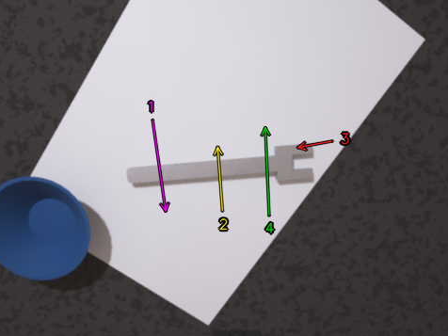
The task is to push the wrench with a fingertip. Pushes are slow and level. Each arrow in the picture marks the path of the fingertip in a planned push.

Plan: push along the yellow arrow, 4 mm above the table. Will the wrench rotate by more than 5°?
Yes
